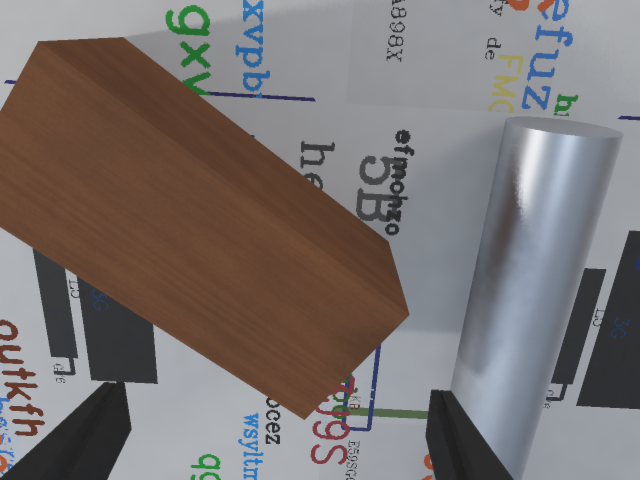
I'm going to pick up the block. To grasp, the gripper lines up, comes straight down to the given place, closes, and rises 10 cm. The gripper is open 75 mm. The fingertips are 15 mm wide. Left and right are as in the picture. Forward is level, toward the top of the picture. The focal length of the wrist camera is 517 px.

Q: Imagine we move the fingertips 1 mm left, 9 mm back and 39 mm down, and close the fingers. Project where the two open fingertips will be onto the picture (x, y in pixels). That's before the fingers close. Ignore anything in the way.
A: (171, 348) and (400, 353)

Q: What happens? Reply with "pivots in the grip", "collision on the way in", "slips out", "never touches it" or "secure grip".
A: slips out

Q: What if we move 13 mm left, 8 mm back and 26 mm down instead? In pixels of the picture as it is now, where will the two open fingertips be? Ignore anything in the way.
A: (120, 369) and (367, 375)

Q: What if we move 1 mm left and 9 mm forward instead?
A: (117, 375) and (424, 382)
